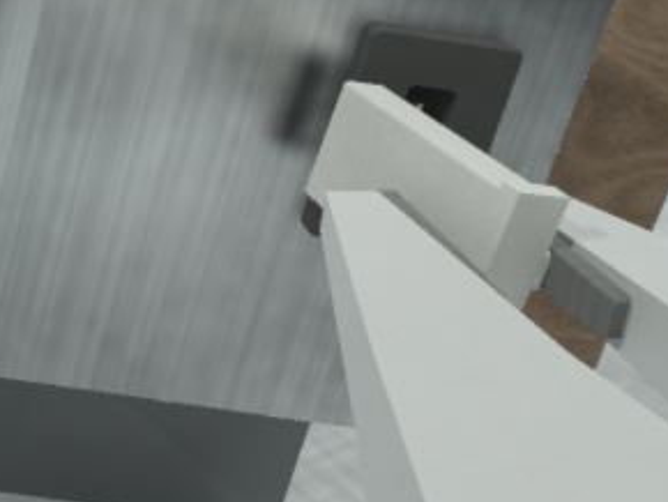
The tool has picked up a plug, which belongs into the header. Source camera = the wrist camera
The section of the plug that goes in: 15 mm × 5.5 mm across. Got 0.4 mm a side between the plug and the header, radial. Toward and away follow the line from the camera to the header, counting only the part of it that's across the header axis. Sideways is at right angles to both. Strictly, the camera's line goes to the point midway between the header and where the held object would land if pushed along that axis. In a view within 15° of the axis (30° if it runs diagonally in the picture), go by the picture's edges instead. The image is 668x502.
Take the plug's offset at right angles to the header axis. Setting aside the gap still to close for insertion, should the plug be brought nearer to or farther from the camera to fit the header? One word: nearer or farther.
farther

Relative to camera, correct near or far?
Far

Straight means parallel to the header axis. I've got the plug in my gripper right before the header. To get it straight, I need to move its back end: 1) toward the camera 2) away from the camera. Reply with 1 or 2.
1

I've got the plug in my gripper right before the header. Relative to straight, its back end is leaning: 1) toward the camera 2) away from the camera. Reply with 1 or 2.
2

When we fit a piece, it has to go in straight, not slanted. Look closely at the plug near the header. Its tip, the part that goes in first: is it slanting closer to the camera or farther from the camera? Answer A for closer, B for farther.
A

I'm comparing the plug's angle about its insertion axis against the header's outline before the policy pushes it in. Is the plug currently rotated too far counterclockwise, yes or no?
No.

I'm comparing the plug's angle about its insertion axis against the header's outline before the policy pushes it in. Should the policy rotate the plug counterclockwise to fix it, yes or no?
Yes.

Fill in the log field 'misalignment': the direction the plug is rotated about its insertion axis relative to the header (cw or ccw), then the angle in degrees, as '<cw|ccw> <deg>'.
cw 2.7

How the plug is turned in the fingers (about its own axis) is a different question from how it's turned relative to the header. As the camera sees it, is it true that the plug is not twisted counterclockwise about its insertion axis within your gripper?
Yes
